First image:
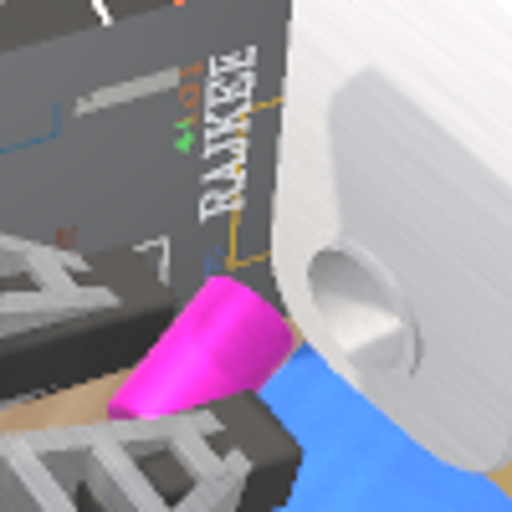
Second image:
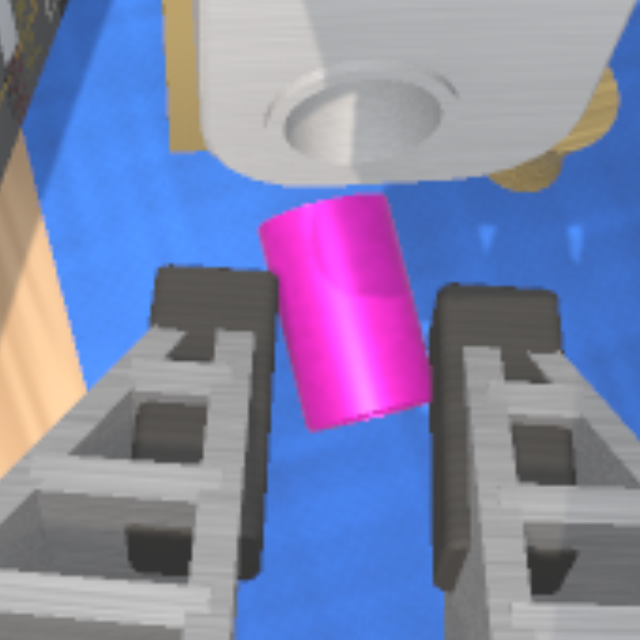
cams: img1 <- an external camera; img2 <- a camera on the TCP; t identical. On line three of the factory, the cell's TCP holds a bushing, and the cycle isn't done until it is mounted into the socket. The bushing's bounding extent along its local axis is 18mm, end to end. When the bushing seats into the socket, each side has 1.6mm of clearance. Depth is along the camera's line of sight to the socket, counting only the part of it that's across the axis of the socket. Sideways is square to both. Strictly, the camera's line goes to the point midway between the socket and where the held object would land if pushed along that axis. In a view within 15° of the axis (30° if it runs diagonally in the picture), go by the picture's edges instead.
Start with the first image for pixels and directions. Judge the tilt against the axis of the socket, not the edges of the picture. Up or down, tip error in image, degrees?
Up 16°
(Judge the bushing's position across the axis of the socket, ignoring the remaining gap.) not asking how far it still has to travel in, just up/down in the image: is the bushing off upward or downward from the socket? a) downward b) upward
b
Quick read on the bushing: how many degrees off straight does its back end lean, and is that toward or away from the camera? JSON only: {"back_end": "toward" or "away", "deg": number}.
{"back_end": "away", "deg": 9}
